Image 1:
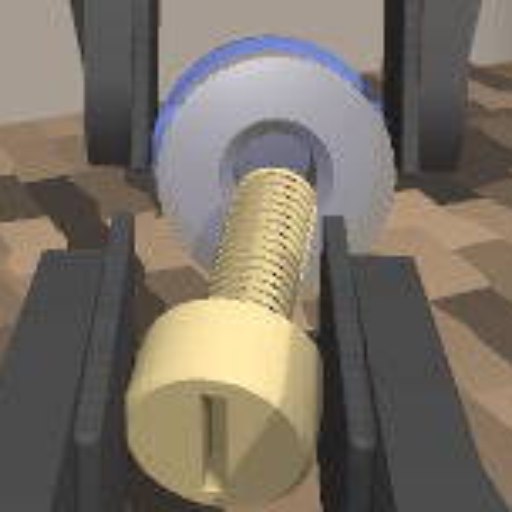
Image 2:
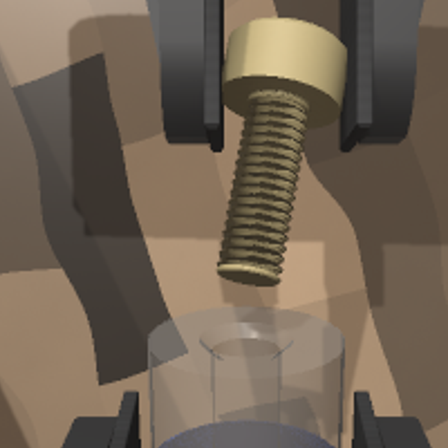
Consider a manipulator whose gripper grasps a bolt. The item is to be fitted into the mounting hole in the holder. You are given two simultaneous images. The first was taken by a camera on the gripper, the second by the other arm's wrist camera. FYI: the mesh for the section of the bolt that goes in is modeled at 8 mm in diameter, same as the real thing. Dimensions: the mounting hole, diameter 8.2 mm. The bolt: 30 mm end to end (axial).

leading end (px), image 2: (247, 278)
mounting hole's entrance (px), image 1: (276, 176)
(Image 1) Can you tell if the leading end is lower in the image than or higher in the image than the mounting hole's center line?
lower
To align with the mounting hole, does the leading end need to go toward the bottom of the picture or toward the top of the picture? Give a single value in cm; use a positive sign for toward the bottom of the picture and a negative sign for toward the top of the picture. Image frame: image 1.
-0.13
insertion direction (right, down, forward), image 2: [0.00, 0.95, 0.32]
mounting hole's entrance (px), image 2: (246, 338)
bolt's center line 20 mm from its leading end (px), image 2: (276, 120)
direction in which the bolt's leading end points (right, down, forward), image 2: [-0.17, 0.96, -0.21]
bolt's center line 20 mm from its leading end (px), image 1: (238, 351)
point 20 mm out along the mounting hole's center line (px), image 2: (246, 171)
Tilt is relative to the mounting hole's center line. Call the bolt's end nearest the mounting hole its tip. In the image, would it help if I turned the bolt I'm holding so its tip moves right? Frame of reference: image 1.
No
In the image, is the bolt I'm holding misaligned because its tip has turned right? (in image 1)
Yes
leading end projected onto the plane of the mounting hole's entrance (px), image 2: (247, 334)
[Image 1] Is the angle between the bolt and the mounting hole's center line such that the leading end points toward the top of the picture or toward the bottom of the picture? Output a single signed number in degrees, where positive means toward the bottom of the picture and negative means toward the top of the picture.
-30
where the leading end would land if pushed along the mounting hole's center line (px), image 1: (274, 189)
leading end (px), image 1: (276, 199)
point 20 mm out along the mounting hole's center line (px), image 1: (283, 205)
